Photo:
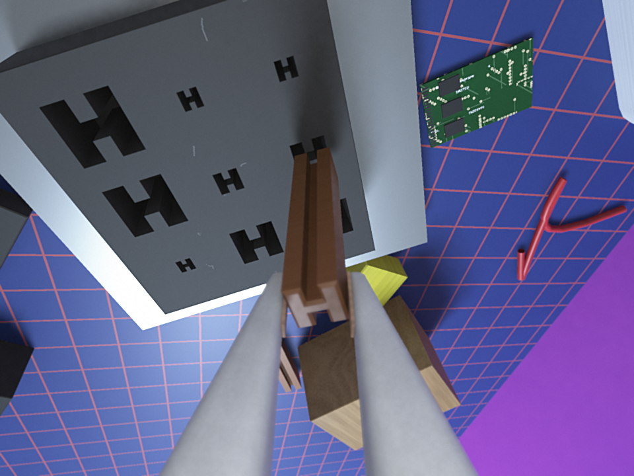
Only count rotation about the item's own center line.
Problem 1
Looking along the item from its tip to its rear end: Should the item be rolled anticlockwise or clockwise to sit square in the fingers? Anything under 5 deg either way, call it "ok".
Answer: anticlockwise
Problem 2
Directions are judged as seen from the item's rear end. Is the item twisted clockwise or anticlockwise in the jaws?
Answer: anticlockwise
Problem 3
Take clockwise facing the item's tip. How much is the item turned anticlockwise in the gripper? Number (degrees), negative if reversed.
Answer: -16
